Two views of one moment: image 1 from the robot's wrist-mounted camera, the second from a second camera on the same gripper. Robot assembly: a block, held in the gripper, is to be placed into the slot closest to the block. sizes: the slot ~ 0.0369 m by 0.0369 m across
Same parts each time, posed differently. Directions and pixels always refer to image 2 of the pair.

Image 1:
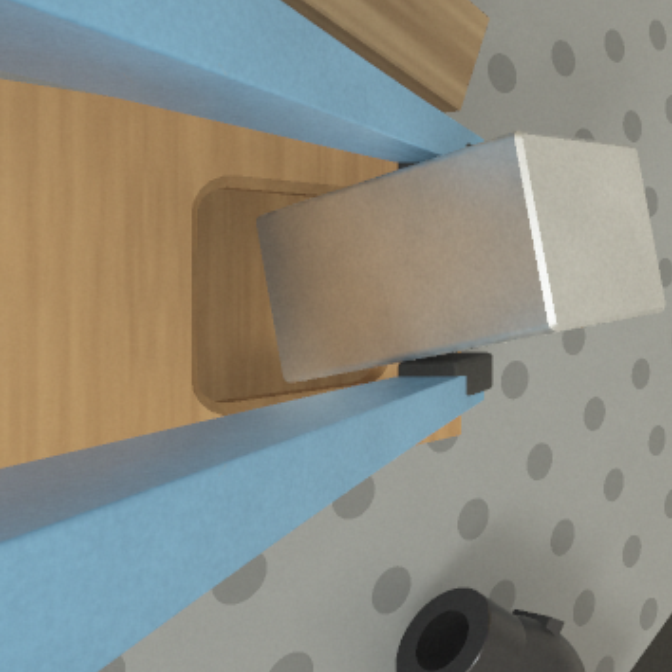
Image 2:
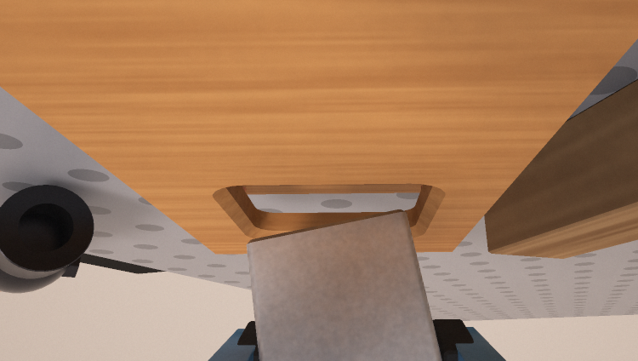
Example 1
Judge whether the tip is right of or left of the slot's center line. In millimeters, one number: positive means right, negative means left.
0.2
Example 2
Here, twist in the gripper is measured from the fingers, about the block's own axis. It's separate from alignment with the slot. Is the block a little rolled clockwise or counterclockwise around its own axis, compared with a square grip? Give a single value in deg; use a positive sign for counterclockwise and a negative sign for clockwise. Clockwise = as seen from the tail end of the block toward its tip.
3
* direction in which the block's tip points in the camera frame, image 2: [-0.19, -0.91, 0.38]

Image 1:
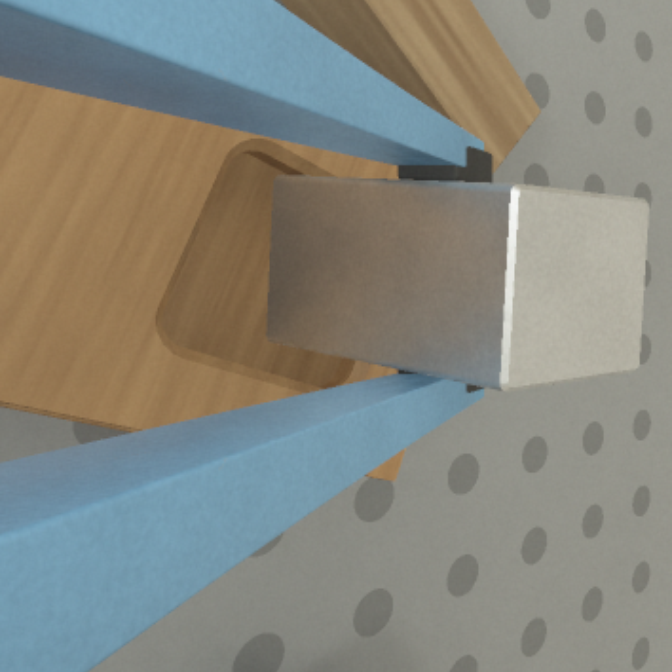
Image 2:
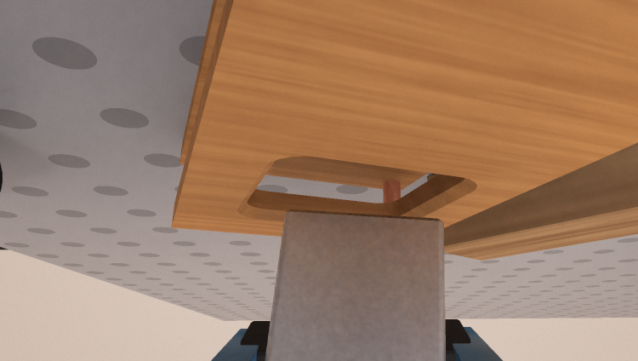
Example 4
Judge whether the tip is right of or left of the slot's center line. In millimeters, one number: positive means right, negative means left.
2.8
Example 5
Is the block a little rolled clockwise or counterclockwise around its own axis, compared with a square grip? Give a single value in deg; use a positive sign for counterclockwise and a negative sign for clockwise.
0
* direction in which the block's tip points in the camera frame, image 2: [0.07, -0.89, 0.45]

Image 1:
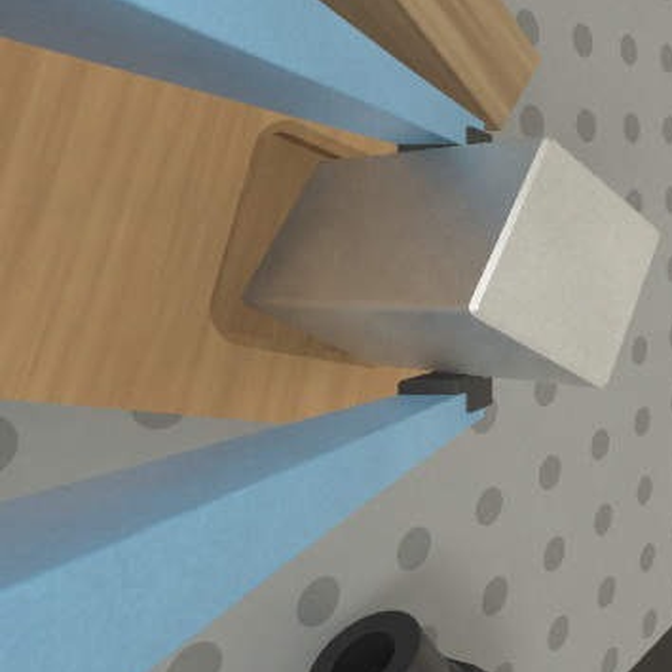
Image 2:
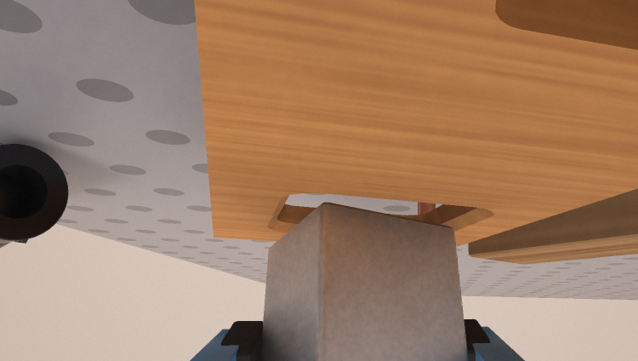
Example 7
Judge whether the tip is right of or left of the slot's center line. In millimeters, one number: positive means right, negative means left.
-2.7
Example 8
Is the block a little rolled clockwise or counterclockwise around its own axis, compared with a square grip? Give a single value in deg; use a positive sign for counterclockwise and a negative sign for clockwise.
-28
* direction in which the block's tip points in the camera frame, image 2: [0.00, -0.88, 0.47]
